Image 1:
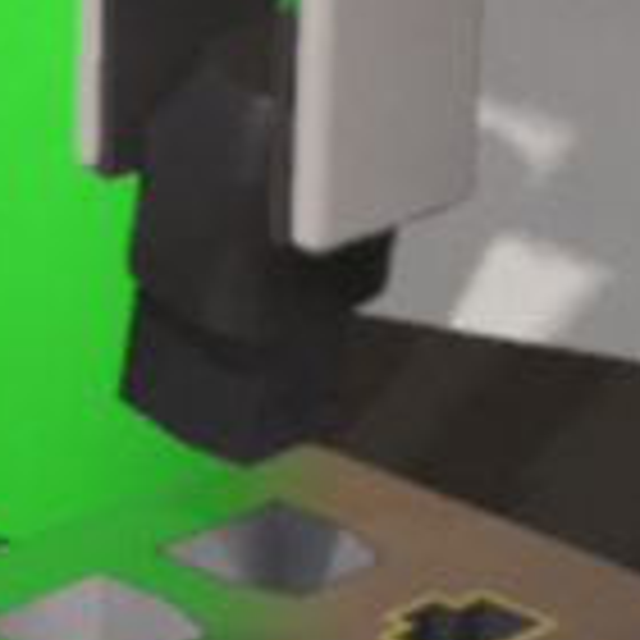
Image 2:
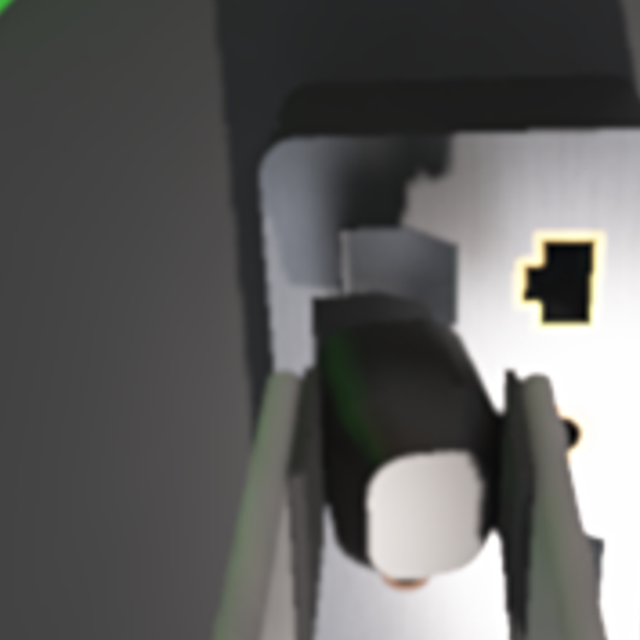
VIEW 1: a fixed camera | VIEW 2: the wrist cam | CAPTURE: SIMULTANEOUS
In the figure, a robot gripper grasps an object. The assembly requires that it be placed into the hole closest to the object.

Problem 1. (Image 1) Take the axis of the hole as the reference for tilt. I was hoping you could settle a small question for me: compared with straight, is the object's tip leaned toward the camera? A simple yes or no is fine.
No
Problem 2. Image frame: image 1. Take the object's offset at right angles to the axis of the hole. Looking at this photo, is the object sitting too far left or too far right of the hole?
It's sitting too far left.
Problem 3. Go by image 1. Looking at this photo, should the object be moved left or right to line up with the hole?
It should be moved right.
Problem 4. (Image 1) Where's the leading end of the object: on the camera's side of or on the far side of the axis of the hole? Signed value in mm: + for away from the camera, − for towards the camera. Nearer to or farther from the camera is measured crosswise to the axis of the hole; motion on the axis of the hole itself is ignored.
1
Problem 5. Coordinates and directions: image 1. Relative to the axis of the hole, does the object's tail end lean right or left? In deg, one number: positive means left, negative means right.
-7
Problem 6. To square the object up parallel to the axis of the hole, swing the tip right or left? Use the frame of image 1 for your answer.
right
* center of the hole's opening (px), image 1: (278, 551)
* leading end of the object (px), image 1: (232, 414)
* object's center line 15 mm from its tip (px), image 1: (258, 260)
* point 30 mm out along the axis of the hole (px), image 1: (289, 213)
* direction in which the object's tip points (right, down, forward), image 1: [-0.12, 0.92, 0.38]
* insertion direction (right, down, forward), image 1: [-0.01, 0.98, 0.21]
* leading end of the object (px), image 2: (369, 346)
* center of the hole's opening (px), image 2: (399, 286)
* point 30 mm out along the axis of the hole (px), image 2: (397, 403)
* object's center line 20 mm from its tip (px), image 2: (401, 437)
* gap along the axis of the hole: 12 mm
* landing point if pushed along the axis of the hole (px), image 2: (371, 304)
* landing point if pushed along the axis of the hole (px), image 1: (228, 546)
